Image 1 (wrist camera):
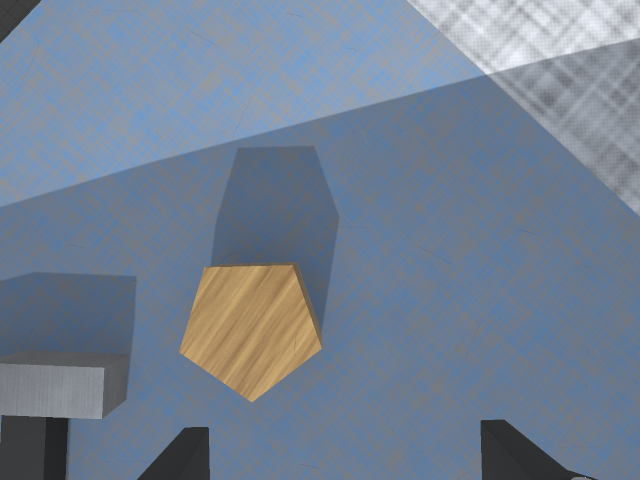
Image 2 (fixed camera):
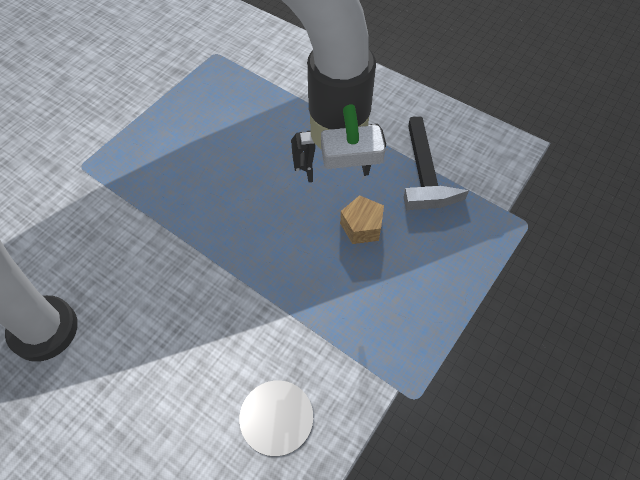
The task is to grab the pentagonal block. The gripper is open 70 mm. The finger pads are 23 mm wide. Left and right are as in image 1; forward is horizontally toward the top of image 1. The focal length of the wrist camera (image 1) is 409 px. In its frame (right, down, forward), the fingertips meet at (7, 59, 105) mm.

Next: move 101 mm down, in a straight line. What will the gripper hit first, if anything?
The pentagonal block
